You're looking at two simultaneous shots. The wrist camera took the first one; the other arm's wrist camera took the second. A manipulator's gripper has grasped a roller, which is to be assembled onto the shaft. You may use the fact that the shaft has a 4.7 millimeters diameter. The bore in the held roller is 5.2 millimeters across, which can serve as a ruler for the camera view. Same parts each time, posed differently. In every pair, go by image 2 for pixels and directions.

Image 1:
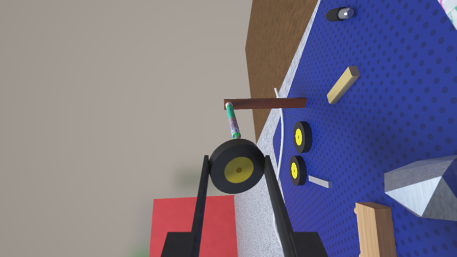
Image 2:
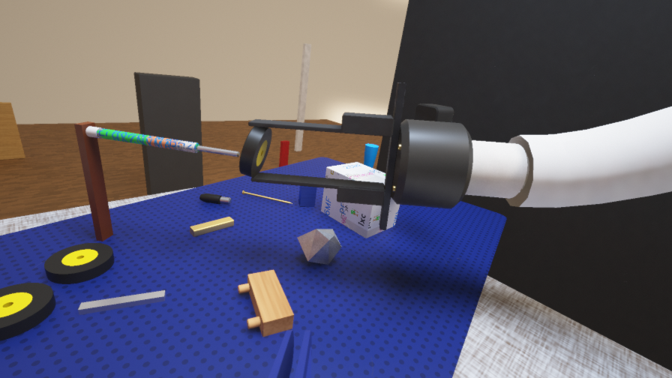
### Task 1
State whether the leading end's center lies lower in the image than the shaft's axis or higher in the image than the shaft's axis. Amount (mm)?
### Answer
Higher, 6.2 mm
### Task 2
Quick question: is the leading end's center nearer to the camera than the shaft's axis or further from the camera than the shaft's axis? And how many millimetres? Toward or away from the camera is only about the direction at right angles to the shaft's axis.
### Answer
Nearer, 2.3 mm
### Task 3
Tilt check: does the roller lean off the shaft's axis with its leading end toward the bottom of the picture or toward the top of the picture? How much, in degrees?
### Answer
Up, 11.1 degrees
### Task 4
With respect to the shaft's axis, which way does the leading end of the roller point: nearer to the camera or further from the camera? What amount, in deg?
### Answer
Nearer, 3.5 degrees
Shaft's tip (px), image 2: [239, 154]

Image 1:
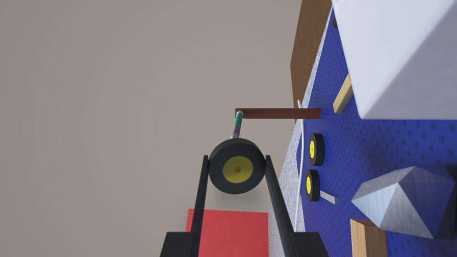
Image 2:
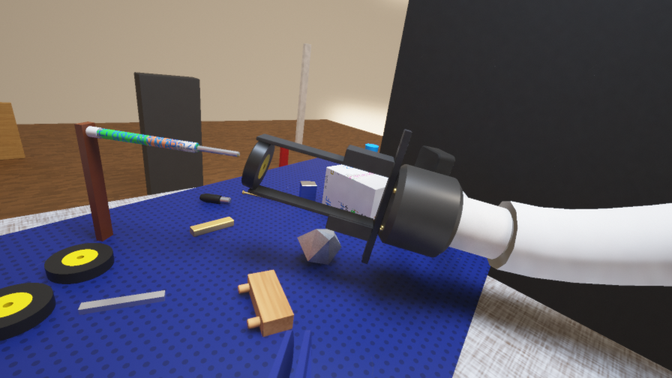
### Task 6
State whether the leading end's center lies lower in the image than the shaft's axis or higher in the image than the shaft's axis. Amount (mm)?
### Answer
Lower, 4.5 mm
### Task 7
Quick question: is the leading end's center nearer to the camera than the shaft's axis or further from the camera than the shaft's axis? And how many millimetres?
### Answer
Further, 4.9 mm
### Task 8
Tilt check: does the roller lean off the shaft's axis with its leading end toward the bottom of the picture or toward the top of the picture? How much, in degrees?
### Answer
Up, 14.4 degrees
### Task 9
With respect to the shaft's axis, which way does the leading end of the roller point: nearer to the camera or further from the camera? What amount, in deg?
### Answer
Nearer, 4.4 degrees
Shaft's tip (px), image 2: [239, 154]

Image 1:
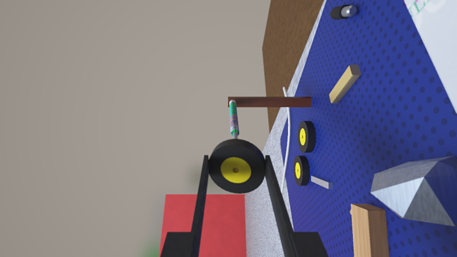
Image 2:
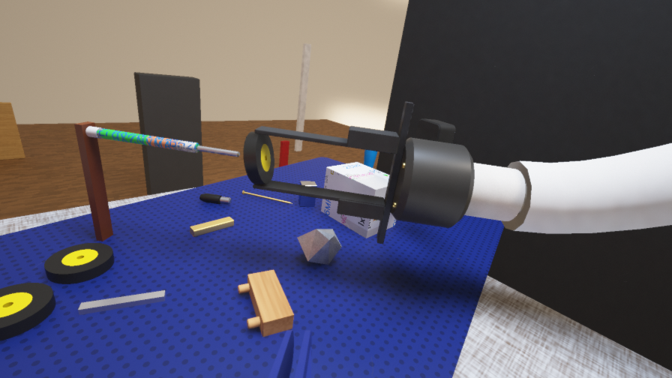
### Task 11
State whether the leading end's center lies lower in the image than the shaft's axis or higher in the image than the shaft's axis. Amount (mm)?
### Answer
Lower, 1.3 mm
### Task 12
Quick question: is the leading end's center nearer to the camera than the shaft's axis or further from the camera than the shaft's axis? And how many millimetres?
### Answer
Nearer, 1.6 mm
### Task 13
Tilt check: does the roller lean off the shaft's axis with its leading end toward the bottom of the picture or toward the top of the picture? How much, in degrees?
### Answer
Down, 10.8 degrees
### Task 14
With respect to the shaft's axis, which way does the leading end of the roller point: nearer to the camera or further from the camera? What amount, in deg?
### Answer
Further, 4.4 degrees
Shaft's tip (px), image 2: [239, 154]
